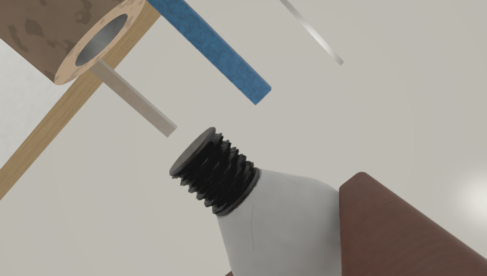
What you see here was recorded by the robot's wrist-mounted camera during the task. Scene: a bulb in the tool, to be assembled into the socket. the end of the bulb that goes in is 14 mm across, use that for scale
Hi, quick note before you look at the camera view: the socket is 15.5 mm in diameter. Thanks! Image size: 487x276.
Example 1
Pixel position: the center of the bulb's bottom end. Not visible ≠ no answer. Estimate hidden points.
(190, 149)

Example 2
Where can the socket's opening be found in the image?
(102, 40)

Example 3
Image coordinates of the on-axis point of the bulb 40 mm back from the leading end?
(318, 264)

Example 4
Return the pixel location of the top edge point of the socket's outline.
(127, 15)

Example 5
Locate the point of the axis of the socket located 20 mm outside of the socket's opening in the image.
(173, 104)

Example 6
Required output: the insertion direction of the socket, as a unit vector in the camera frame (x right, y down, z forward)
[-0.70, -0.67, -0.25]

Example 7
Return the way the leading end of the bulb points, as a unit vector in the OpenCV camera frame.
[-0.69, -0.68, -0.26]

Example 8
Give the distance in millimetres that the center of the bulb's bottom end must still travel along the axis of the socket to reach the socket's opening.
29 mm

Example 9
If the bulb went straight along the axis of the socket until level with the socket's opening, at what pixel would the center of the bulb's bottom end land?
(76, 49)

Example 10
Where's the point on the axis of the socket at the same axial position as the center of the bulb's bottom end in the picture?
(201, 129)

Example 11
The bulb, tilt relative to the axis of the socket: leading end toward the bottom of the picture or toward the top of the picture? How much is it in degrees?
Up, 1 degree

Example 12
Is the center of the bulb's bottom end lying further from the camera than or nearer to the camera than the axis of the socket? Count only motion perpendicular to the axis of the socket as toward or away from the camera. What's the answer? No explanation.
Nearer

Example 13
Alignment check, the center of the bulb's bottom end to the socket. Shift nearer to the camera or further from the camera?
Further

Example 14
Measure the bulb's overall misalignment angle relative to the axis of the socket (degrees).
1 degree
